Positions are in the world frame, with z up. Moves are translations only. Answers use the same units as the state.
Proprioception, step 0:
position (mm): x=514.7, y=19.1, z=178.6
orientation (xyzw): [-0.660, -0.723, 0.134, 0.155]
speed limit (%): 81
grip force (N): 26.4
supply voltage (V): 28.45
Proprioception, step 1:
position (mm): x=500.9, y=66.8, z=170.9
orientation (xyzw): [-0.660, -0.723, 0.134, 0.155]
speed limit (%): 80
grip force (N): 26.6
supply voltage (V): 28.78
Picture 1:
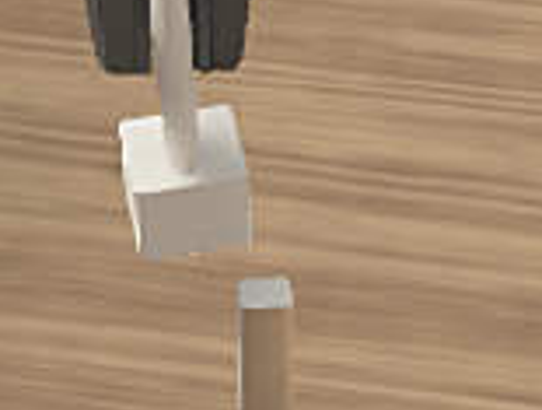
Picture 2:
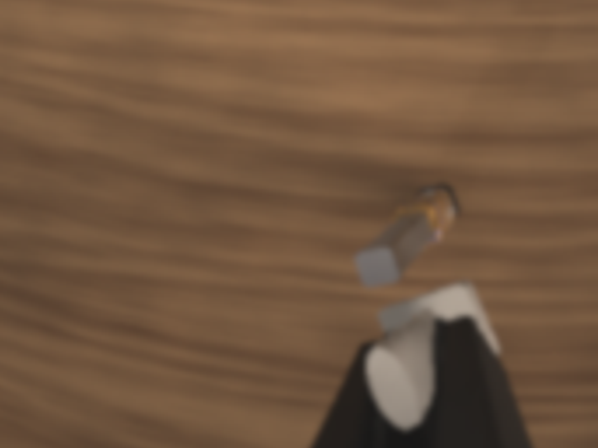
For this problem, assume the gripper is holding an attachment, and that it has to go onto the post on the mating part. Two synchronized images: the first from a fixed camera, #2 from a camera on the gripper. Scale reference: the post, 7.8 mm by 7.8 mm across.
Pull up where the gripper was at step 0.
x=514.7, y=19.1, z=178.6
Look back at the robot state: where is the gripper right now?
x=500.9, y=66.8, z=170.9
